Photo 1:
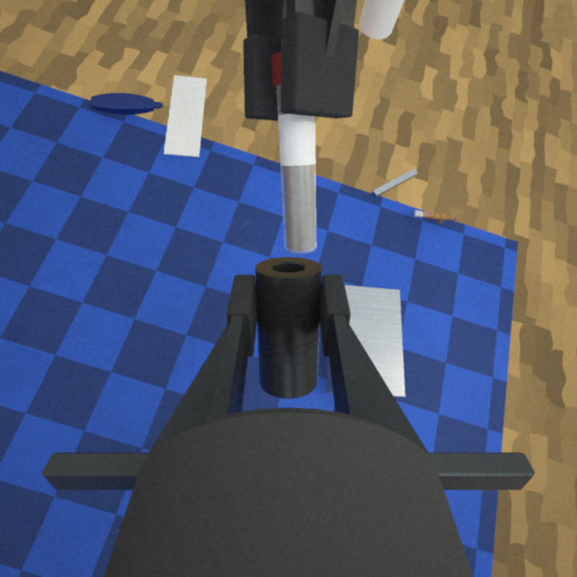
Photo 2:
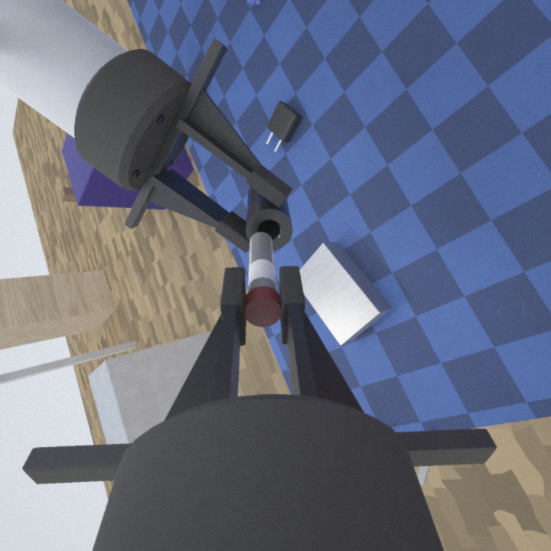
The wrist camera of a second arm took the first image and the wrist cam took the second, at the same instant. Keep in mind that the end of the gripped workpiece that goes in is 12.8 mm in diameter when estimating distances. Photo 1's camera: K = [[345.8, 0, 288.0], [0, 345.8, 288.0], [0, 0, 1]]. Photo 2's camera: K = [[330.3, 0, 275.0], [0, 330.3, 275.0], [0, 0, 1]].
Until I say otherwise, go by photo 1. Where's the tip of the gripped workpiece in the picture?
(300,249)

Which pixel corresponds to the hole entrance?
(288,266)

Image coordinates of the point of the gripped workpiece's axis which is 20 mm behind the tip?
(299,199)

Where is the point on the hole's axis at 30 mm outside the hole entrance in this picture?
(288,192)

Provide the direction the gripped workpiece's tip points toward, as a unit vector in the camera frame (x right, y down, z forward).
[0.04, 0.92, 0.40]

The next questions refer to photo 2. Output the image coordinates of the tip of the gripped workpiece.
(261,241)

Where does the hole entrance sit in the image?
(269,230)

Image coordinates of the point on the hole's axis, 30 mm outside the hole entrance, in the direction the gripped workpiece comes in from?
(271,257)

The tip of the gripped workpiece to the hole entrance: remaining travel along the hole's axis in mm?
8.1 mm

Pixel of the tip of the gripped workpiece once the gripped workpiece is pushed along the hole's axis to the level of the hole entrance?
(261,234)

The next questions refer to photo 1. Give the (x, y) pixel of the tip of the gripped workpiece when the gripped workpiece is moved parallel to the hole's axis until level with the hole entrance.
(300,268)

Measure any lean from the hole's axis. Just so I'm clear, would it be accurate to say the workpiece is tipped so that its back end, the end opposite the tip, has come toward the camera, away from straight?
Yes

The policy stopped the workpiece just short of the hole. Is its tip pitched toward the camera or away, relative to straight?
Its tip is pitched away from the camera.

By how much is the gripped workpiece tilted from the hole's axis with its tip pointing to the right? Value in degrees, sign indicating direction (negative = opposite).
2

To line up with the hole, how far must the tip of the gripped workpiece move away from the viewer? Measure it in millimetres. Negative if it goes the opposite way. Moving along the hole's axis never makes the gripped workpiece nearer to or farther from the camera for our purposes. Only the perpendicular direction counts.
2.6

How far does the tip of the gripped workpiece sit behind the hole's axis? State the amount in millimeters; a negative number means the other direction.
-2.6
